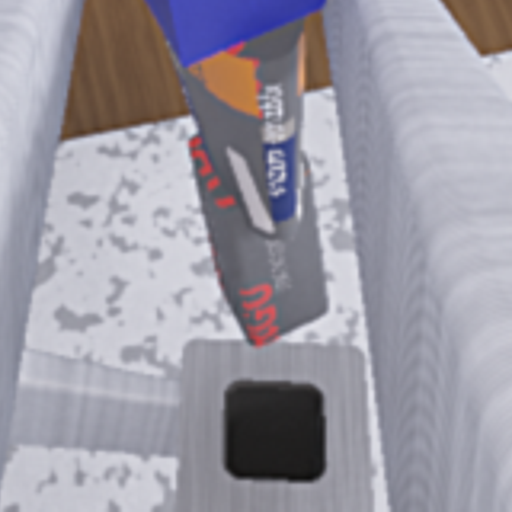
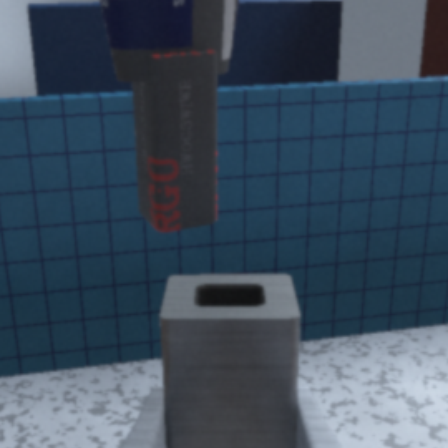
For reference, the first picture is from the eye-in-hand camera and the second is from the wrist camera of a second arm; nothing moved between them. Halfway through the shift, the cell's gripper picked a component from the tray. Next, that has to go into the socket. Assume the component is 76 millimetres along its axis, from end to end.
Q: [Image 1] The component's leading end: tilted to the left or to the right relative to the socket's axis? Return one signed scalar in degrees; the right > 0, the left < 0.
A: +8.1

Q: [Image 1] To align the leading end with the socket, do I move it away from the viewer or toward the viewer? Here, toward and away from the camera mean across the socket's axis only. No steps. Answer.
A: toward

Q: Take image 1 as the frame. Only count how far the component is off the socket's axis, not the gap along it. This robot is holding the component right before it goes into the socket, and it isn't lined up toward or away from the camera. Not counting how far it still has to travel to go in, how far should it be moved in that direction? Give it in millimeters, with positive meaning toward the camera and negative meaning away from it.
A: +6.7 mm

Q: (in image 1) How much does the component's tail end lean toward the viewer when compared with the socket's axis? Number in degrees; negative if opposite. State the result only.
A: +1.5

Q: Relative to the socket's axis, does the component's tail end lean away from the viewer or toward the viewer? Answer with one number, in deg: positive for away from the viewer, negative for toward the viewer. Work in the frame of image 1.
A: -1.5

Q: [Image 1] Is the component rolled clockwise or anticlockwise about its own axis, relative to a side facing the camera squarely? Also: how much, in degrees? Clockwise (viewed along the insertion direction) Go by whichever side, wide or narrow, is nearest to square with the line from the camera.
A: anticlockwise, 16.5°

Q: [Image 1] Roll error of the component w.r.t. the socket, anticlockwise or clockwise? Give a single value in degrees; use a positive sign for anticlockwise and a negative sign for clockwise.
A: +25.5

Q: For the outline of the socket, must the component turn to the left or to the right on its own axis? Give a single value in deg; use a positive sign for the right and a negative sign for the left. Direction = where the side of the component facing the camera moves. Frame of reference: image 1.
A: -25.5

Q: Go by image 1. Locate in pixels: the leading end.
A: [273, 296]

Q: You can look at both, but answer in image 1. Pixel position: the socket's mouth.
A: [274, 429]

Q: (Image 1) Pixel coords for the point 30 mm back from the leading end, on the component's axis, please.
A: [235, 85]

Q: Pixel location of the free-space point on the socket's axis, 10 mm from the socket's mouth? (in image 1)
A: [279, 371]

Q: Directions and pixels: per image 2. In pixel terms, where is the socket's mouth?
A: [229, 294]

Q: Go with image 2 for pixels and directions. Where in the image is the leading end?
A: [177, 217]

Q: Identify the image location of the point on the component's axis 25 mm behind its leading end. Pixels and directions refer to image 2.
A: [172, 13]

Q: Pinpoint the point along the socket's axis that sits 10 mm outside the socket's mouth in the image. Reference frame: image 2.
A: [229, 223]

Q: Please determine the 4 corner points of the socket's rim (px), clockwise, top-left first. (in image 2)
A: [199, 284], [260, 284], [263, 305], [196, 306]

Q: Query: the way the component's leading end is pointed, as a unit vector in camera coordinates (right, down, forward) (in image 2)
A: [0.00, 0.87, 0.49]

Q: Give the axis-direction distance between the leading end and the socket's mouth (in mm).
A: 10.9 mm

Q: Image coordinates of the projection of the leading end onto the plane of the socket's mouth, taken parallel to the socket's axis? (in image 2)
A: [180, 296]

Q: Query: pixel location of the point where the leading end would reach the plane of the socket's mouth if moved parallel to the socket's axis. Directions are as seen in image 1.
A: [268, 361]
